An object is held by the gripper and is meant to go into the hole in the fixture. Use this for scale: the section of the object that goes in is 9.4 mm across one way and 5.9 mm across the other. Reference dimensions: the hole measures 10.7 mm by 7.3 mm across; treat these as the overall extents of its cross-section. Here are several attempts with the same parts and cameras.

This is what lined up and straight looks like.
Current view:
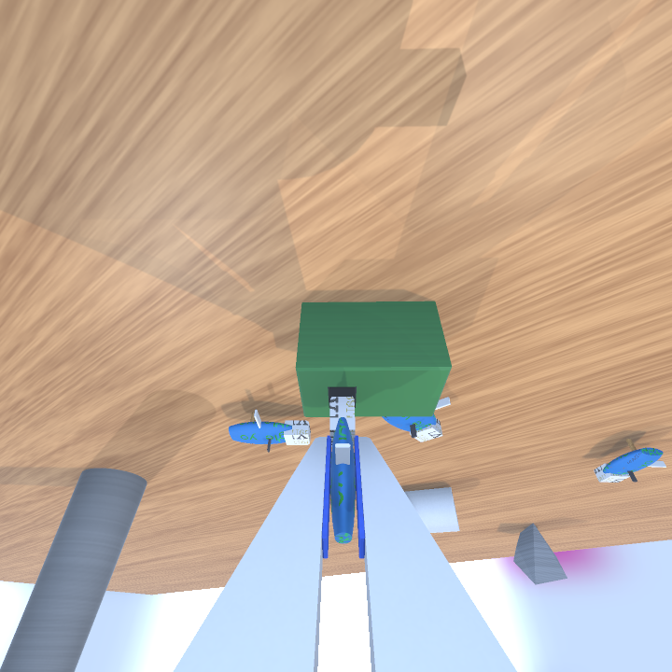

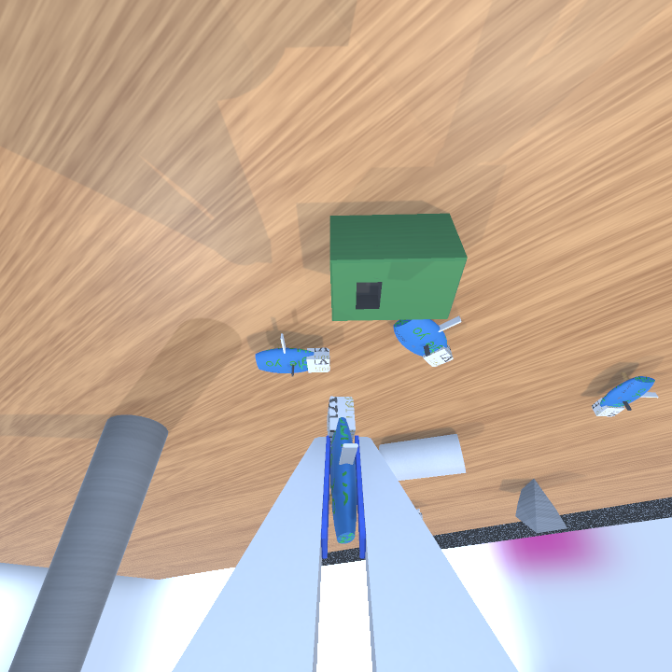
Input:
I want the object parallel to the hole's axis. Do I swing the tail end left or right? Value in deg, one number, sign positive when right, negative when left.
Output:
-2

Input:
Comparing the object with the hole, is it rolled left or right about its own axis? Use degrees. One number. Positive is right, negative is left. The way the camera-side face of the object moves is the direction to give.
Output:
5

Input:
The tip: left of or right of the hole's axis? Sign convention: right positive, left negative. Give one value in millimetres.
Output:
-9.6

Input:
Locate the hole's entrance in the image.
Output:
(368, 296)

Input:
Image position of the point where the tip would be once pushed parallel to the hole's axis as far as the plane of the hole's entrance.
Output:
(338, 318)

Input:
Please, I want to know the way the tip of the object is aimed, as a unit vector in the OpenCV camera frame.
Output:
[-0.04, -0.76, 0.65]

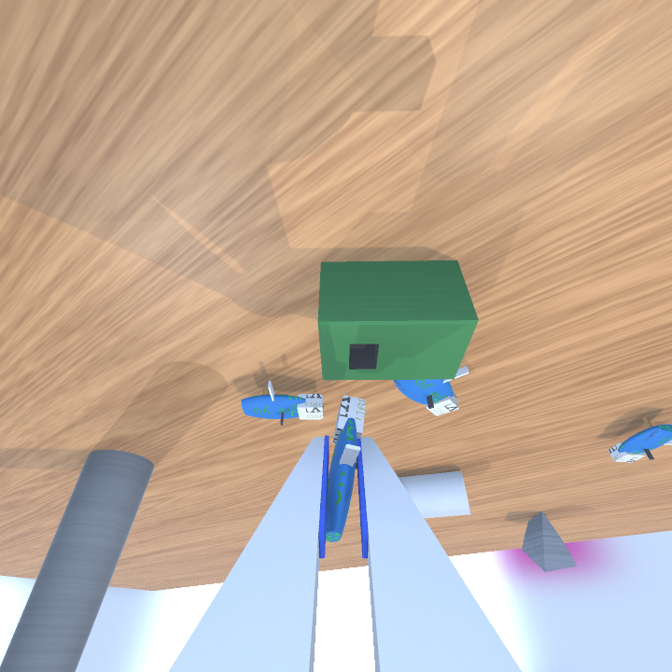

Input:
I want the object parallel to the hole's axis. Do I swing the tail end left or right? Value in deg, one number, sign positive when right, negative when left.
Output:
9

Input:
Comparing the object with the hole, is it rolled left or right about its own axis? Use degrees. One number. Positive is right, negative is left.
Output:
9

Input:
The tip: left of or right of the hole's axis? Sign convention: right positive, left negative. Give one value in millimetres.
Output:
-3.5

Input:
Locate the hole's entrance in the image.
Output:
(363, 357)

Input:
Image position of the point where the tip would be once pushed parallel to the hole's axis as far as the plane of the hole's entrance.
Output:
(350, 376)

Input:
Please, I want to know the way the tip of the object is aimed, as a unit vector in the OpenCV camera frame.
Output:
[0.16, -0.75, 0.64]
